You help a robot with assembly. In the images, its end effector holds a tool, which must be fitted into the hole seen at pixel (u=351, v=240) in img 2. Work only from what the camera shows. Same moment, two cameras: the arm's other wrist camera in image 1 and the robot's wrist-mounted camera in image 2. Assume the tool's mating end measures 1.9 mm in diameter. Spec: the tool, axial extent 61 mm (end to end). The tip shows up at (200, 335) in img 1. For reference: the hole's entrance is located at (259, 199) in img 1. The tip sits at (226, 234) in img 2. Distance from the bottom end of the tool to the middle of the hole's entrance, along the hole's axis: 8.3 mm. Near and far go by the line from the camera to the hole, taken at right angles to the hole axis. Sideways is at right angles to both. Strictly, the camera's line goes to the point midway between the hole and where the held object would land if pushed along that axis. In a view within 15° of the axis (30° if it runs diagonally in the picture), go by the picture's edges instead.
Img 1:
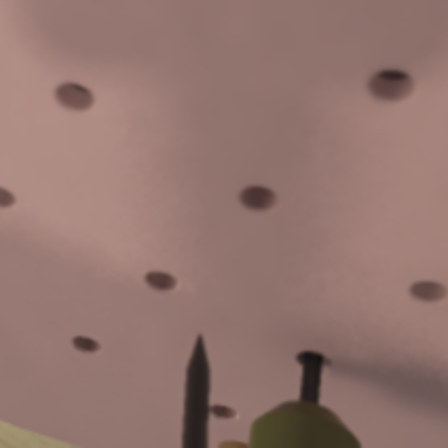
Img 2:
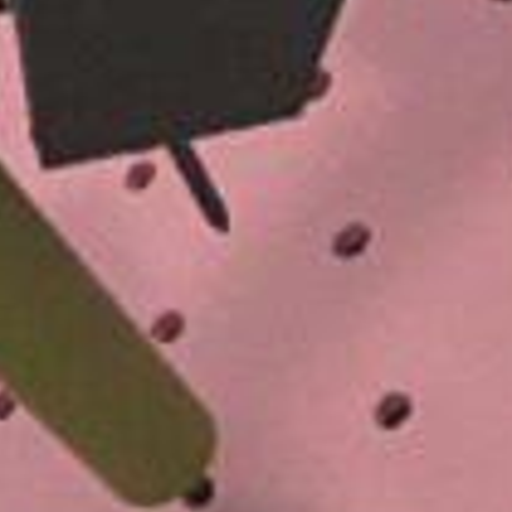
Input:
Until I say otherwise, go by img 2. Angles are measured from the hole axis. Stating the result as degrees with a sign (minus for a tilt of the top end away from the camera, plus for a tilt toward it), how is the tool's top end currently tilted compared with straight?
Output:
+8°
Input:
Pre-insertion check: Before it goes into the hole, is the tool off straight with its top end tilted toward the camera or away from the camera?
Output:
Its top end is tilted 8° toward the camera.
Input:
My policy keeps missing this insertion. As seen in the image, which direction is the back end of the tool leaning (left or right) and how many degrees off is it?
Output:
Right, 4 degrees
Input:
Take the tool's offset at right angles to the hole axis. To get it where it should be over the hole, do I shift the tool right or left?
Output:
right
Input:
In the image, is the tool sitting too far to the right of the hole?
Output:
No
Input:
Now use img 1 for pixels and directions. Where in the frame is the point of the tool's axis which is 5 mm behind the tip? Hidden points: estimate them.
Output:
(196, 398)
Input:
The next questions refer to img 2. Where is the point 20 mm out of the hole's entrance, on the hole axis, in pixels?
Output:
(259, 83)
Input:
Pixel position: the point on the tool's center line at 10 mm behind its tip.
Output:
(189, 165)
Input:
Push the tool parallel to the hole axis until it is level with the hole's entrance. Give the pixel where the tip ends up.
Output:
(265, 290)
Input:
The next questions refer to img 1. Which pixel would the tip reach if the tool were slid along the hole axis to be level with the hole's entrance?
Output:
(219, 245)
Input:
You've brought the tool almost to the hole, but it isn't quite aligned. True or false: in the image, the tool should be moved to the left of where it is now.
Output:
False
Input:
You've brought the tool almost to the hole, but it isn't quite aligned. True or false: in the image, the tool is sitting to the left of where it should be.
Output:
True
